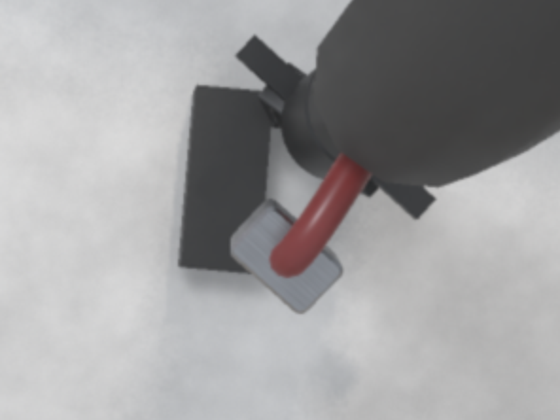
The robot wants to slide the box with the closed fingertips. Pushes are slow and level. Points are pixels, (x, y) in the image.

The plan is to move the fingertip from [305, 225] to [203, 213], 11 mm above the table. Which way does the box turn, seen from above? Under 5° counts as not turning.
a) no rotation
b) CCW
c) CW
c
